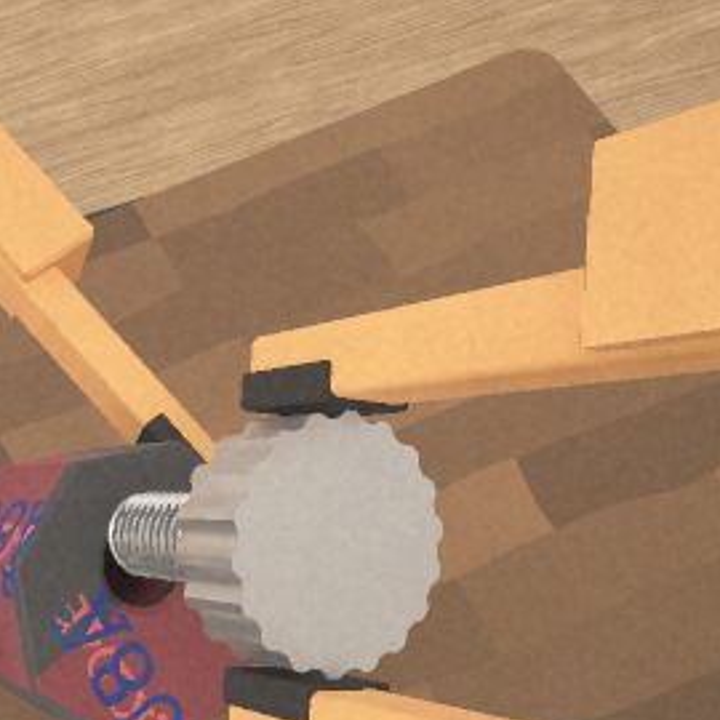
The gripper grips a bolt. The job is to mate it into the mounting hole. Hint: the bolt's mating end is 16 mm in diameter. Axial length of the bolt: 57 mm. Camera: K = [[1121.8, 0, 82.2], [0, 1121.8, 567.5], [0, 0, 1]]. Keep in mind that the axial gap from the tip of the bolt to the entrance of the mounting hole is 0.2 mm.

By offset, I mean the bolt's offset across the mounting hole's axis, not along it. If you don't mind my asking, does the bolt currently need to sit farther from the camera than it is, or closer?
farther
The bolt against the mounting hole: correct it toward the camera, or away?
away
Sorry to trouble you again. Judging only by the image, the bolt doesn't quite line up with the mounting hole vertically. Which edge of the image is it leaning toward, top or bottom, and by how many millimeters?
Top, 5 mm
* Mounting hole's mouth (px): x=147, y=563
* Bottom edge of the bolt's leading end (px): x=139, y=572
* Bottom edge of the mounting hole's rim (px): x=143, y=608
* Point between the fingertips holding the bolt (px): x=273, y=541
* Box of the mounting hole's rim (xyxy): [107, 517, 185, 608]
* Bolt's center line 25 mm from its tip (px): x=217, y=538
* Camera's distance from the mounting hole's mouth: 21.2 cm
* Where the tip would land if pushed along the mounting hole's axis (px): x=142, y=533
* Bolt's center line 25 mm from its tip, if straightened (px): x=217, y=538
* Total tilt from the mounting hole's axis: 0°
